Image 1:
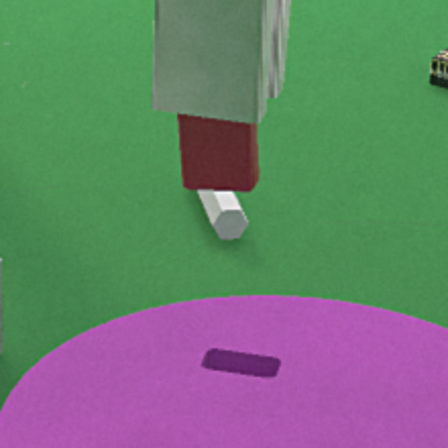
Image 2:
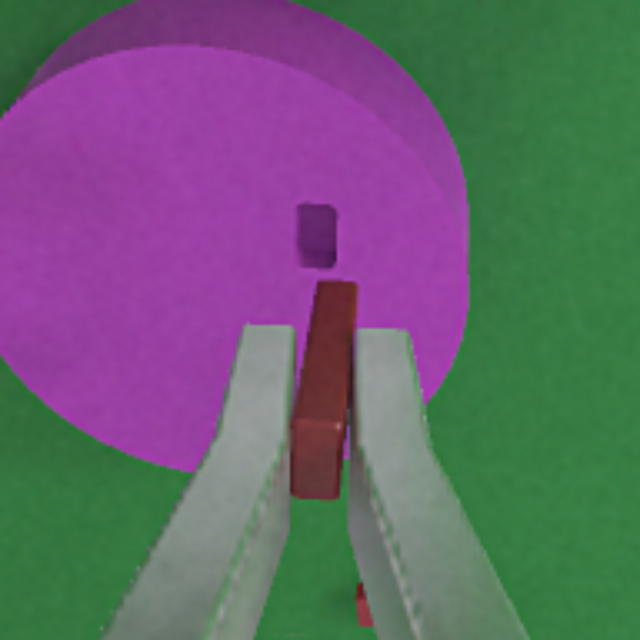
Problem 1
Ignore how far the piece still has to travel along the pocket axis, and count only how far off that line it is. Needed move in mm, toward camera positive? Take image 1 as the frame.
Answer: 9 mm
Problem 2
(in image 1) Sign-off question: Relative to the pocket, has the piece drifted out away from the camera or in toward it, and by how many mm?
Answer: Out away from the camera, 9 mm
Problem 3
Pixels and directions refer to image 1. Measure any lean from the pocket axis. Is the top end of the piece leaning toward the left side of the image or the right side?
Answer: Left side
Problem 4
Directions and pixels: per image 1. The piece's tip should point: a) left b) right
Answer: a
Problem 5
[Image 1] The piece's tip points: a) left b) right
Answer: b
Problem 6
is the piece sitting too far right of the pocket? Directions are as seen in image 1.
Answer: no
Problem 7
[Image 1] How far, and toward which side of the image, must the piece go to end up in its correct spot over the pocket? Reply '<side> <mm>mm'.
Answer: right 6mm
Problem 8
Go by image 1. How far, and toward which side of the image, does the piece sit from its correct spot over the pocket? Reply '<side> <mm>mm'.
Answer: left 6mm
